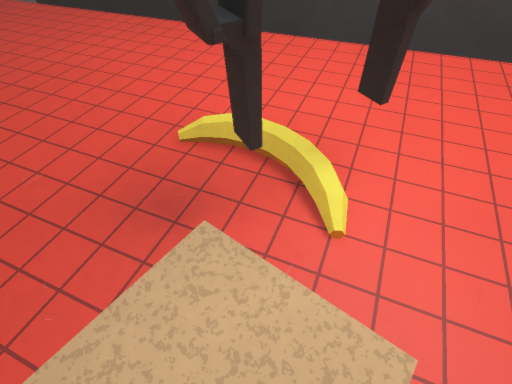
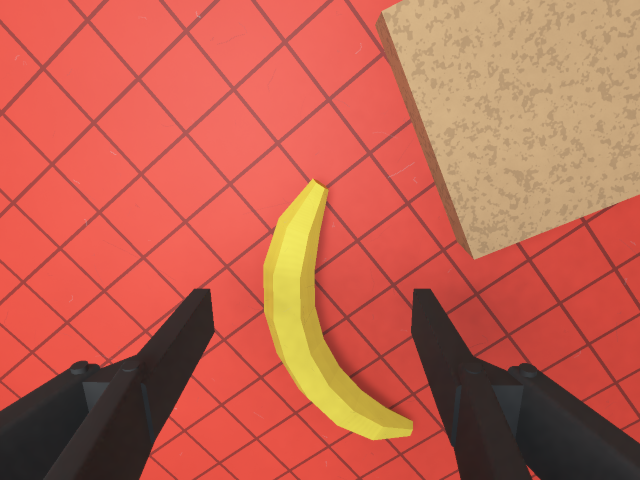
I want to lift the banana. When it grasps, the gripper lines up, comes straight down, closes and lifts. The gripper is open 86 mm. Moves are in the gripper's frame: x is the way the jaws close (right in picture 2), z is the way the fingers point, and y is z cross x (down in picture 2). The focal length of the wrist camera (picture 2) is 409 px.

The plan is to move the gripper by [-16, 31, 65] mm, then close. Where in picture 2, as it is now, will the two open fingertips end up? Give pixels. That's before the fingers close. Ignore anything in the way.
[221, 306] and [362, 306]

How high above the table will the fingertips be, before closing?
9 mm

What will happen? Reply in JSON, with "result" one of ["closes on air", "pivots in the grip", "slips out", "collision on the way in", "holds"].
{"result": "holds"}
